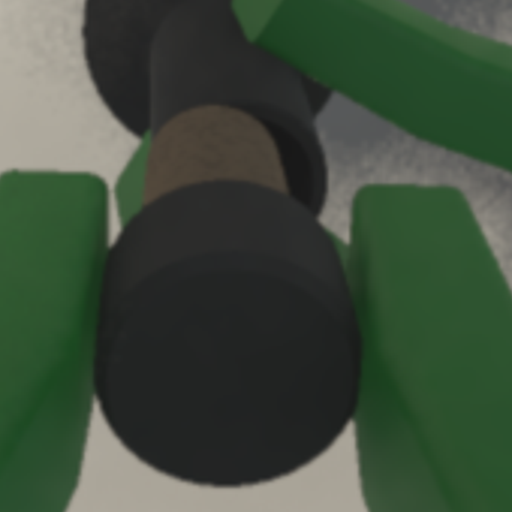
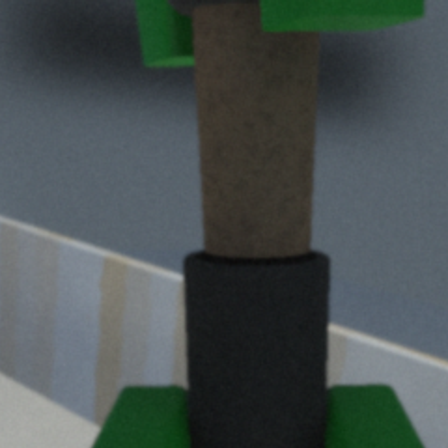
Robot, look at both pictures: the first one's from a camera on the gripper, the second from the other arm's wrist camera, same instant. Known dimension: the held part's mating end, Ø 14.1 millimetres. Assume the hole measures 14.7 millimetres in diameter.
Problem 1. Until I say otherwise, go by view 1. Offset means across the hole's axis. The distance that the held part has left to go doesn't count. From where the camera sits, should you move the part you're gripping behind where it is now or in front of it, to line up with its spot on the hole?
Behind

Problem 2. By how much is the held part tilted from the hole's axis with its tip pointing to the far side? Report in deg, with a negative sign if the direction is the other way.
0
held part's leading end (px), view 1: (212, 169)
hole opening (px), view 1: (240, 186)
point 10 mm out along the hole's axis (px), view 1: (247, 227)
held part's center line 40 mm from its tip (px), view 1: (229, 371)
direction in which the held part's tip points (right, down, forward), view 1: [-0.05, -0.47, 0.88]
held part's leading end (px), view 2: (257, 249)
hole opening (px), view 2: (256, 255)
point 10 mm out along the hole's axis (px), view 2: (256, 168)
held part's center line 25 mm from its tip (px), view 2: (256, 24)
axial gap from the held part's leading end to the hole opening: 0.2 mm
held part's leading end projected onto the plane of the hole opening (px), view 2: (257, 251)
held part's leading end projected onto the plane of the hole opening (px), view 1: (212, 168)

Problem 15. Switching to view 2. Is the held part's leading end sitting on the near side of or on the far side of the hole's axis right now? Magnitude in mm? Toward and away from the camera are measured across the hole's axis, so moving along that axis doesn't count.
far side, 3.4 mm

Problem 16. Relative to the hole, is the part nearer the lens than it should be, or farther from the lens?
Farther
